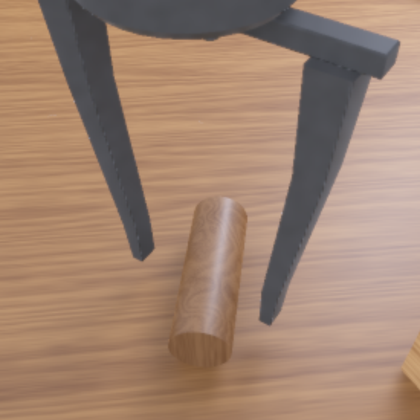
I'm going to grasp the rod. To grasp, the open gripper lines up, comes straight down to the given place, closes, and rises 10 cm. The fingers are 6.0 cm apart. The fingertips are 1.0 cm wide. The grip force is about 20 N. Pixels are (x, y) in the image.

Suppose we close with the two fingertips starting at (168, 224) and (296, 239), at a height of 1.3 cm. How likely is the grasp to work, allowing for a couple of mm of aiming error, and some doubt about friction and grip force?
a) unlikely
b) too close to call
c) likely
c
